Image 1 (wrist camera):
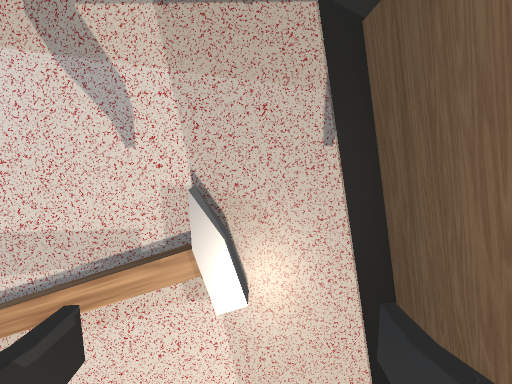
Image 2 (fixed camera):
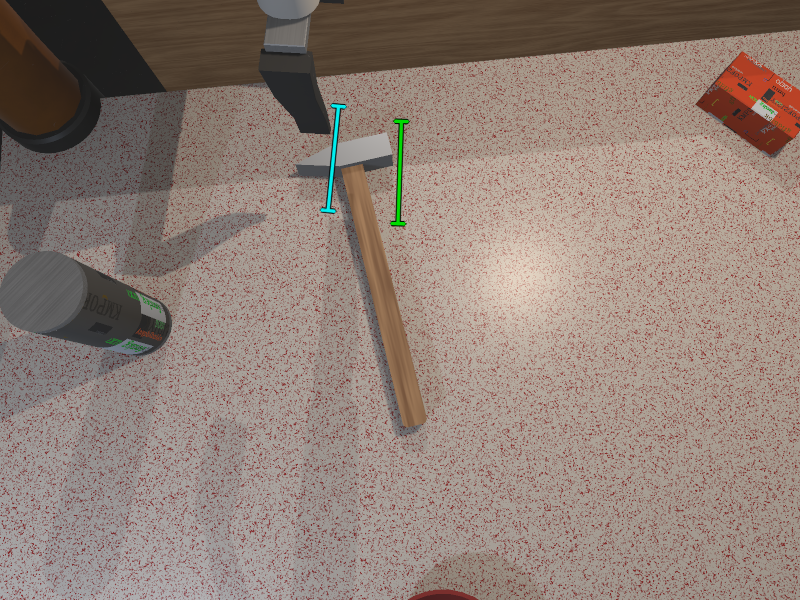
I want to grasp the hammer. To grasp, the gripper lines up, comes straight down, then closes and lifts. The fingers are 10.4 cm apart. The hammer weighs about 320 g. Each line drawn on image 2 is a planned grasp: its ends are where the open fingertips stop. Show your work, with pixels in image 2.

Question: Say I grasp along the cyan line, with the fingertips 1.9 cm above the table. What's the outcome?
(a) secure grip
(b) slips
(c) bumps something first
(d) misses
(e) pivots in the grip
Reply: Open fingertips: (328, 210) and (338, 106)
Way in: clear.
The fingers overlap it by 0.4 cm from their tips.
Width at the pads: 2.4 cm
Once gripped, the pads press on it about 5° from head-on.
Weight: about 320 g
Center of mass: (357, 176), 2.6 cm horizontally from the middle of where it's gripped
The pads can hold that.
Answer: a
